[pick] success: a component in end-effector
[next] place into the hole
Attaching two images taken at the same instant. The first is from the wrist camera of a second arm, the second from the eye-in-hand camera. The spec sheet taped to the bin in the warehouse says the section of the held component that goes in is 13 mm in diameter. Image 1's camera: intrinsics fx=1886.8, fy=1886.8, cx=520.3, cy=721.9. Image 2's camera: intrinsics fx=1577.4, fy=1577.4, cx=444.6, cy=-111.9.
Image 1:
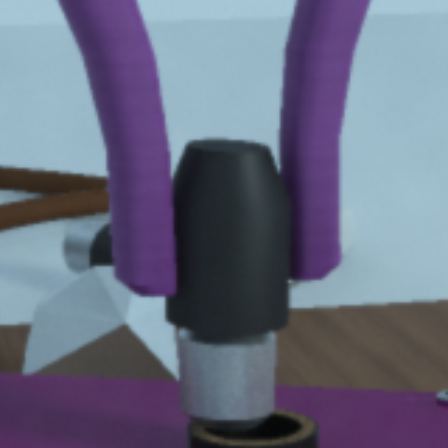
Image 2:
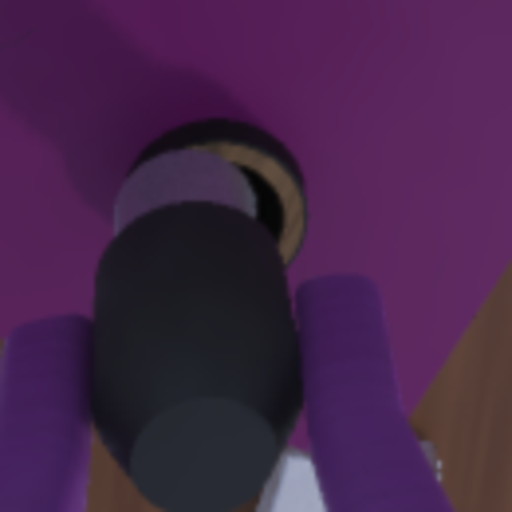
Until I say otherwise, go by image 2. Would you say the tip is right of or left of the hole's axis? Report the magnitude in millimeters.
left, 2.9 mm

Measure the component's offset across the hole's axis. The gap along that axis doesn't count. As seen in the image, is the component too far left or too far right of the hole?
Too far left

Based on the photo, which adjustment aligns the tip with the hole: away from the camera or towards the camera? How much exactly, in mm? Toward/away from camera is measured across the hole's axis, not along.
away, 2.7 mm

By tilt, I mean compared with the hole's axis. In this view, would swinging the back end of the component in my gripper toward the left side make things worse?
No

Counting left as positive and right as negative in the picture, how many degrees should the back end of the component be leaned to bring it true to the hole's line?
3°

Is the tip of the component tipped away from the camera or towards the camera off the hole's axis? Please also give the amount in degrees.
0 deg
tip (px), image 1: (226, 420)
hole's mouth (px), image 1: (253, 426)
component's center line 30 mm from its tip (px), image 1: (228, 198)
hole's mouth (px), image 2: (215, 221)
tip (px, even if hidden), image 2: (184, 200)
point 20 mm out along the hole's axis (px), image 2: (218, 348)
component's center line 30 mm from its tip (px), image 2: (199, 400)
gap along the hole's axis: 0.4 mm
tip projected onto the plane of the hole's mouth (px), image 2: (184, 198)
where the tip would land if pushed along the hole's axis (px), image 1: (226, 423)

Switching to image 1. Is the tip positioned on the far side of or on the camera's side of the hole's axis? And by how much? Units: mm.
far side, 1.7 mm

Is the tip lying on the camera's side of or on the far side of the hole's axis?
far side
